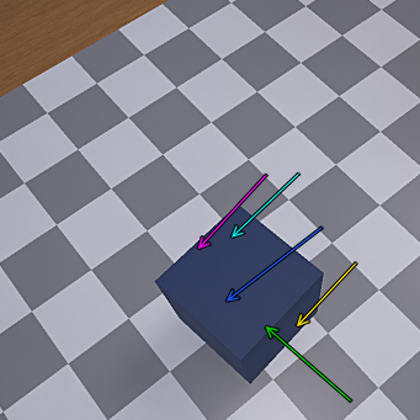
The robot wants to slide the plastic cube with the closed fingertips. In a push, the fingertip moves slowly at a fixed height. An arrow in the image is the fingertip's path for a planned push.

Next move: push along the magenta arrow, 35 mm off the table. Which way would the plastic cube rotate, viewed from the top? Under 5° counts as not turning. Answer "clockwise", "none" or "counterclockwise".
counterclockwise
